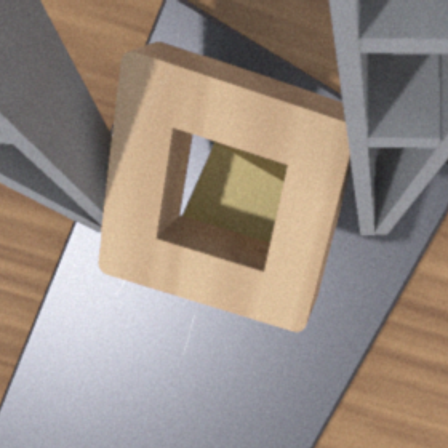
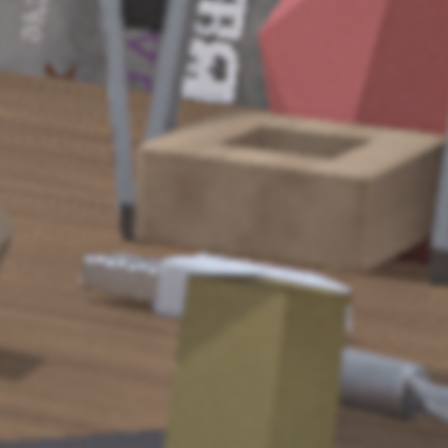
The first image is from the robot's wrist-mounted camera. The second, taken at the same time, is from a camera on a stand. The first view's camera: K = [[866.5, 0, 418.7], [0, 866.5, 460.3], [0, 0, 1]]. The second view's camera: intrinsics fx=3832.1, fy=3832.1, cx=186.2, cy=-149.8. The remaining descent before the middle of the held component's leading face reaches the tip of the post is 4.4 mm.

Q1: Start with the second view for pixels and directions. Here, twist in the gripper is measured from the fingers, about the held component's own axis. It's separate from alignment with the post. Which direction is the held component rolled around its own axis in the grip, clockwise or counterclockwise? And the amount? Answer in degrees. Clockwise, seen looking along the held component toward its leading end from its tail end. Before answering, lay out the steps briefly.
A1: Across its leading end, its midline runs from [178, 219] to [405, 251]
Square in the fingers, that would run from [169, 226] to [412, 244]
So it's rolled about 16° clockwise
Answer: clockwise, 16°

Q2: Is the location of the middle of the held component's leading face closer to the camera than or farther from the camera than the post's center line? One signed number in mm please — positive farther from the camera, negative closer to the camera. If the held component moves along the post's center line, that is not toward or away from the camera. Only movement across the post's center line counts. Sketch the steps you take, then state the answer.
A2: The second view: leading end at [290, 235], post at [269, 282]
The first view: leading end at [239, 181], post at [238, 211]
Let g be the gap along the axis, d the offset away from the second view's camera, and s the offset to the right in the second view
s ≈ 1.5 mm
In the second view it looks 4.8 mm out along the axis: 1.0 g + 0.1 d = 4.8
In the first view it looks -2.5 mm across the axis (down is positive): -0.84 d + 0.55 s = -2.5
Solving: g = 4.4 mm, d = 4.0 mm
Answer: 4.0

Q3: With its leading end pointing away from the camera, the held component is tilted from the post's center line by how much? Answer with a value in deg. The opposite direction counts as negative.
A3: 8

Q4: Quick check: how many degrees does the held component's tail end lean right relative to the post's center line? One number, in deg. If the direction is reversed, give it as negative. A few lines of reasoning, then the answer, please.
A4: Leading end at [290, 235]
10 mm back along its center line: [296, 134]
If it were straight, that would be at [303, 133]
The difference has a component of 7.4 px left
At about 10.34 px/mm, that's 7.4 / 10.34 = 0.7 mm
Its tail end leans asin(0.7 / 10) = 4° that way, so its leading end points right
Answer: -4

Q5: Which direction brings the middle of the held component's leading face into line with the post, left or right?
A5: left

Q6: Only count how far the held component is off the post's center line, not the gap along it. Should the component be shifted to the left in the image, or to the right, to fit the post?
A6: It should be shifted to the left.

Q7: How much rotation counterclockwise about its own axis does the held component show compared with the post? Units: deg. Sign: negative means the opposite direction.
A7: 12

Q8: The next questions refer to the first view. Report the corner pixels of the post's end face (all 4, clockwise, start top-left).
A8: [214, 142], [302, 193], [261, 276], [175, 229]

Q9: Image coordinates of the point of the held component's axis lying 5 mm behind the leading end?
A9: [229, 192]

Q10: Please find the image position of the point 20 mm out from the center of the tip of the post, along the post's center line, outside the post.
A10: [203, 239]

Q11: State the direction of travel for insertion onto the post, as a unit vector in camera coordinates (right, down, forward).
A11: [-0.02, -0.40, 0.92]

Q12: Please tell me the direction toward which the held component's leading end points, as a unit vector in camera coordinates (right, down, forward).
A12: [0.05, -0.52, 0.85]

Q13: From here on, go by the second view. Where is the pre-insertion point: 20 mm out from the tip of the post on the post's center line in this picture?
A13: [296, 75]

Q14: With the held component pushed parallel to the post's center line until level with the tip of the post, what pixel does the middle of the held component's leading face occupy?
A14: [285, 280]

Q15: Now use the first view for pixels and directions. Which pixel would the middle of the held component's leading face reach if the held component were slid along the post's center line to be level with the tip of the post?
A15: [246, 177]

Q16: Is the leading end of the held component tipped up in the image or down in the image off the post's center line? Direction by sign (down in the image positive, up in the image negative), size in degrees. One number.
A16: -8

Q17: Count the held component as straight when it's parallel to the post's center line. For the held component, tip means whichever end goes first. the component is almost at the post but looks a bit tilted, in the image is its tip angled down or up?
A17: its tip is angled up.

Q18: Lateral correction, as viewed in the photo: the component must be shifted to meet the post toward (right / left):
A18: Left

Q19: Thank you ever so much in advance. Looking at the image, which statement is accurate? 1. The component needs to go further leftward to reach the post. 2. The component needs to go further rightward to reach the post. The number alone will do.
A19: 1
